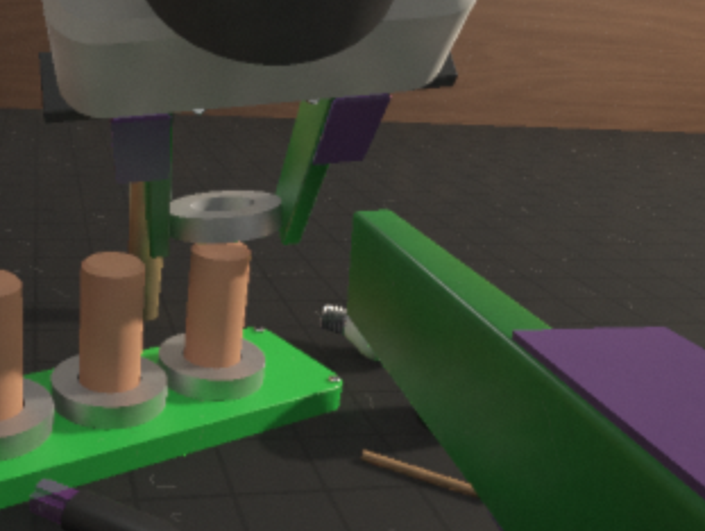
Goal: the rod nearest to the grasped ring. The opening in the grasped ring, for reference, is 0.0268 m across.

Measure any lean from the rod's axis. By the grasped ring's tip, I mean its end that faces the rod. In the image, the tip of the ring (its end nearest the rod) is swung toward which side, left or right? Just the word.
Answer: right
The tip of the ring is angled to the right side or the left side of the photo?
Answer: It is angled to the right side.
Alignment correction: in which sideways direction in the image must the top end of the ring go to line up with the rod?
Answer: Right
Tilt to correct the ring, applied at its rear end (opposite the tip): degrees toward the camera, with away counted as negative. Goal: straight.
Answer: 2°
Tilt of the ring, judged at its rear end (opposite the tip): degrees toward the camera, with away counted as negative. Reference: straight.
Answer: -2°
